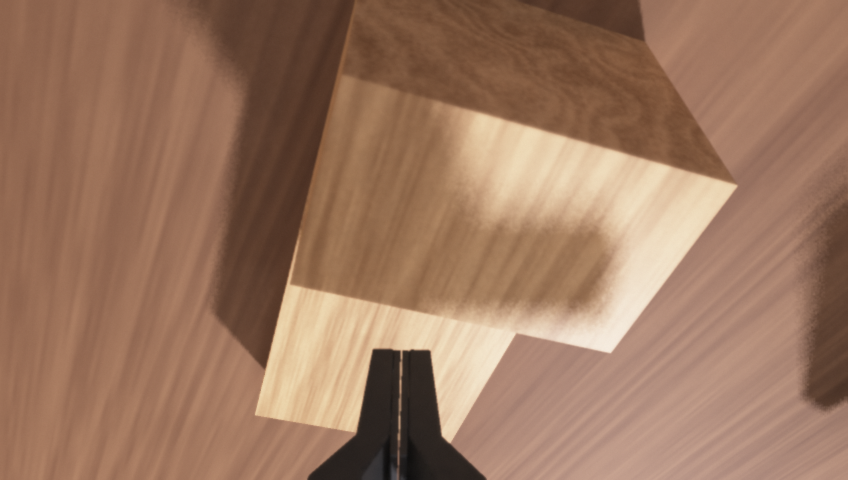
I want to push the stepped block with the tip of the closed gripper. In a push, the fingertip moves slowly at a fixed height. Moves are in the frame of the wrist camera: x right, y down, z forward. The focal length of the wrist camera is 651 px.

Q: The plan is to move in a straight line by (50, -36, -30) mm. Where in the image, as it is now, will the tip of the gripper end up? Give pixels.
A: (671, 210)

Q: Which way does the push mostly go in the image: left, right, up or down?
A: right

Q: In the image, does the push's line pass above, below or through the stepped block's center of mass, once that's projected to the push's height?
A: Below it

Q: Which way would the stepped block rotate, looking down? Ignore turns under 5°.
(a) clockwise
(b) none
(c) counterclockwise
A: c
